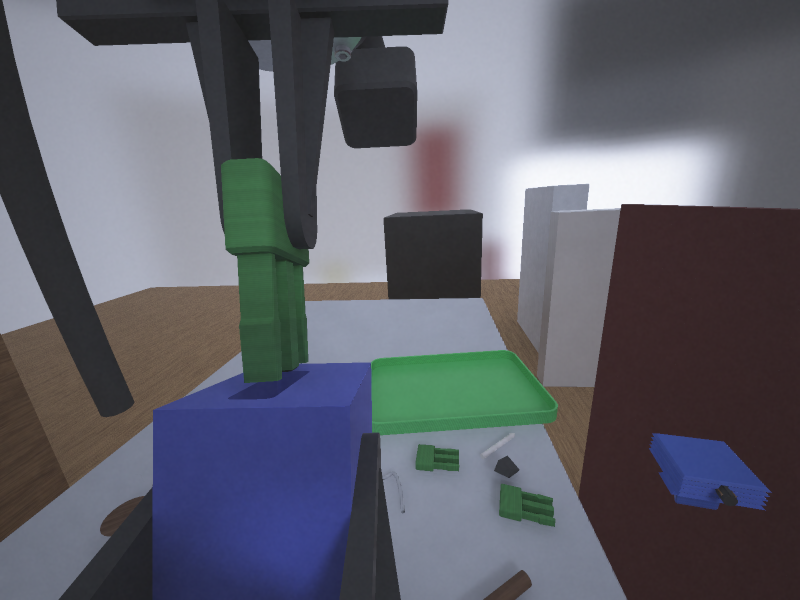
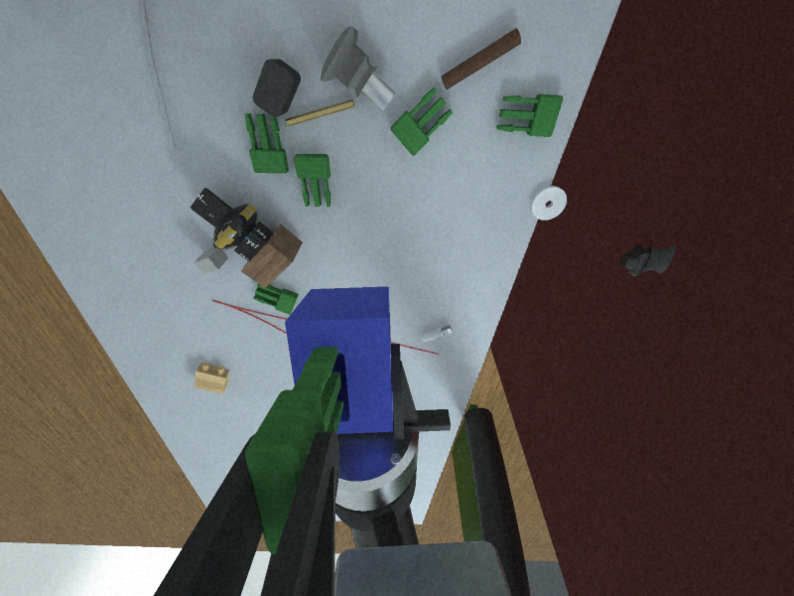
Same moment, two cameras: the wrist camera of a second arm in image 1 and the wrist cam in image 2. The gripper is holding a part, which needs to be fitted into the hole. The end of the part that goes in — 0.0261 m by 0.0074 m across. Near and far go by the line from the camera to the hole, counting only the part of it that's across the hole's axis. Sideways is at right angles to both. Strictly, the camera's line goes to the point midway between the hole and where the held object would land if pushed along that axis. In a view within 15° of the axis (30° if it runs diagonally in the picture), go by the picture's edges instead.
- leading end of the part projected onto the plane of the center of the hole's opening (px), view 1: [281, 377]
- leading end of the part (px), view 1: [280, 370]
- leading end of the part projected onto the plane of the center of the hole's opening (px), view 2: [330, 375]
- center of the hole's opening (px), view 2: [334, 388]

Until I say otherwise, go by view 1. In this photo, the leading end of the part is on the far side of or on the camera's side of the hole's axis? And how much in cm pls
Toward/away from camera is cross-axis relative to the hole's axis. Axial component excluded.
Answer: 0.5 cm to the far side

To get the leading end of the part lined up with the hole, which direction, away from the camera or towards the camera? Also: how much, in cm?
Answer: 0.5 cm towards
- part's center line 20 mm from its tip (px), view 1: [276, 289]
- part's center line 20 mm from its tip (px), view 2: [314, 418]
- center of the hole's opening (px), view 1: [275, 382]
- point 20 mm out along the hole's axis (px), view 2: [323, 429]
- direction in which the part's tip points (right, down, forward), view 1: [0.06, 1.00, -0.01]
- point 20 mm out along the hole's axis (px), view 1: [275, 295]
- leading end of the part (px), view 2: [329, 378]
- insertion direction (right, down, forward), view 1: [0.02, 1.00, -0.03]

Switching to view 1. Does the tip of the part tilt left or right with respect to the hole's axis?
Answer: right

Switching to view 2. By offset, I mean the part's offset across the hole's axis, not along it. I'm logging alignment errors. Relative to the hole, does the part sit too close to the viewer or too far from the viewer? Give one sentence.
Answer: It sits too close to the viewer.
